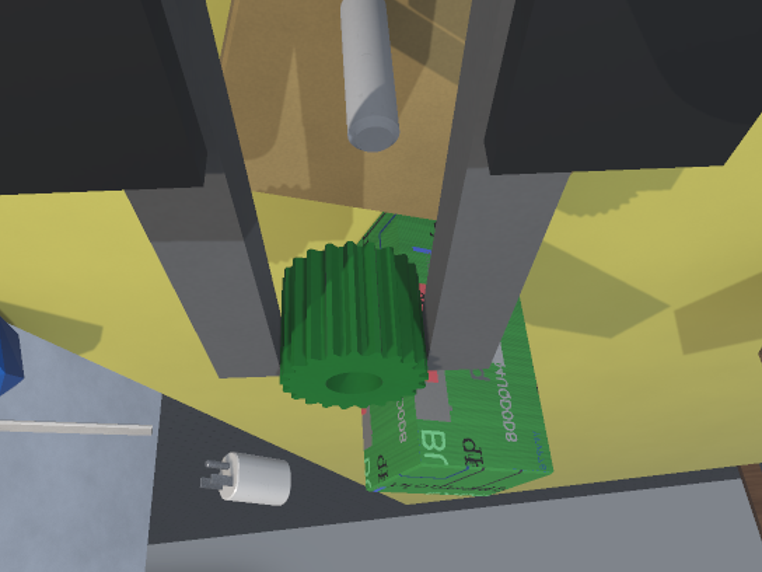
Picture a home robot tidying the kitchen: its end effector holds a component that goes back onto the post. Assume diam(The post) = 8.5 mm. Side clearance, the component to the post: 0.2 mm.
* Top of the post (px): (374, 139)
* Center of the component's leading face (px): (350, 279)
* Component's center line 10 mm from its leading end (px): (352, 332)
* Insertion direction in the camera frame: [-0.04, -0.88, 0.47]
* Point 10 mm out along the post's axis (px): (378, 189)
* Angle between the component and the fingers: 90°
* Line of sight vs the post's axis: 49°
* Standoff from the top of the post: 17.5 mm
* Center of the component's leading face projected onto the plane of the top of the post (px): (345, 196)
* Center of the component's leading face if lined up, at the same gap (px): (381, 229)
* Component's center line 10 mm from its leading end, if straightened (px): (353, 333)
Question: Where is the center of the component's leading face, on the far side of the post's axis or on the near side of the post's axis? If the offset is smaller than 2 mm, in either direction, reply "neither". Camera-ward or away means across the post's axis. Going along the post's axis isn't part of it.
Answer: Far side
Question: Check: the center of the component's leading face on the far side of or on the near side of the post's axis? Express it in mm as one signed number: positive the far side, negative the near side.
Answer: 14.7
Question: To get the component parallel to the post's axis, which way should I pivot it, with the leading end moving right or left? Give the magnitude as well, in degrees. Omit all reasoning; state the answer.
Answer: 1° left
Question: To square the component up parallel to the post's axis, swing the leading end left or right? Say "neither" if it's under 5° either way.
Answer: neither
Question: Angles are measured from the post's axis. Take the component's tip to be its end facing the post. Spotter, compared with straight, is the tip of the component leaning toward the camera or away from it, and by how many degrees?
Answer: Away from the camera, 2°
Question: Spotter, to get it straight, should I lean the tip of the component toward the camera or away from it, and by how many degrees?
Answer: Toward the camera, 2°
